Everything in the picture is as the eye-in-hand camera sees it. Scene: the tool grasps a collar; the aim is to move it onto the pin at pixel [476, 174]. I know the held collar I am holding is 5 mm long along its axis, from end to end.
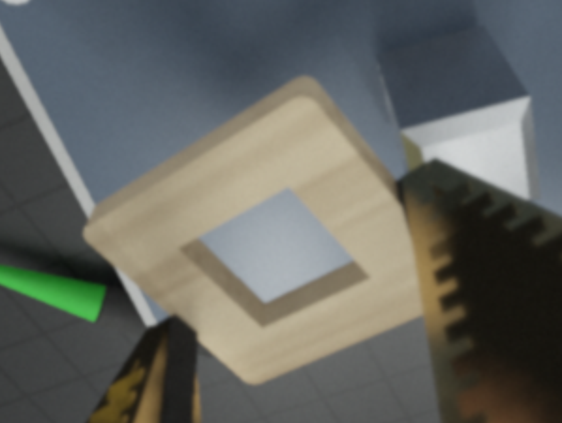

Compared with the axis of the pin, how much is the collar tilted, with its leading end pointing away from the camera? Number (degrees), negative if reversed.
-1
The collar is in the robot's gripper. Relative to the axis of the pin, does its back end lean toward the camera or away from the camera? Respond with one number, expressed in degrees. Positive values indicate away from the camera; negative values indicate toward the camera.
1
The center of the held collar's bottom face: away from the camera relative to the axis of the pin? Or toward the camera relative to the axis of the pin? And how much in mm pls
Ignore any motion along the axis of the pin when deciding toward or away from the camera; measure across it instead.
0.0 mm
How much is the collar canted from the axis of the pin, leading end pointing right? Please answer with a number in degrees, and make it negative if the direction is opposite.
6
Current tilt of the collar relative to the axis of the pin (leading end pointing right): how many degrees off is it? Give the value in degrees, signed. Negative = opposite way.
6
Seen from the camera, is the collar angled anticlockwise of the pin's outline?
Yes
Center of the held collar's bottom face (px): (276, 238)
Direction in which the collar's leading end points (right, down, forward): [0.11, -0.61, 0.78]
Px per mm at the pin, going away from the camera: 6.3
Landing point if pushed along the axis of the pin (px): (275, 221)
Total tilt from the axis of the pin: 6°
